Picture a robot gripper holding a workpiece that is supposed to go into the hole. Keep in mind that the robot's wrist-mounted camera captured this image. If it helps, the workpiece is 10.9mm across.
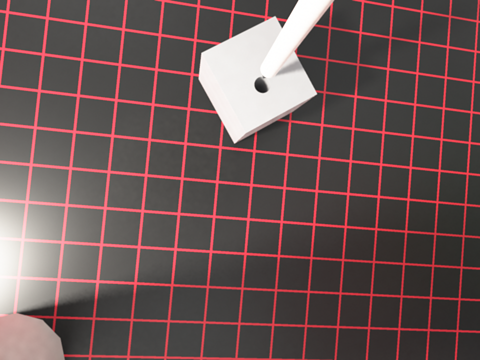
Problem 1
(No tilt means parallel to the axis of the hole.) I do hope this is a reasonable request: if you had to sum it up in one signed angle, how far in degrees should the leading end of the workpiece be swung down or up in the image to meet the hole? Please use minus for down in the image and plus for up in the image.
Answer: -3°

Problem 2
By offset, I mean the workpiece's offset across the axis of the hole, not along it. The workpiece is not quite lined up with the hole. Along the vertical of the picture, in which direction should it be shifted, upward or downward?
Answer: Downward

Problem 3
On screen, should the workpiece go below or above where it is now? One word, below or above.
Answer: below

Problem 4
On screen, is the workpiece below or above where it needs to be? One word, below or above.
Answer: above

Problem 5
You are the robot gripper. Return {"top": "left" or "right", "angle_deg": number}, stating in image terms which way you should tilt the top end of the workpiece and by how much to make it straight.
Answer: {"top": "right", "angle_deg": 2}

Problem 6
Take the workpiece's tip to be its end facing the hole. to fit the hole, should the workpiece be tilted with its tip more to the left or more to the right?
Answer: left
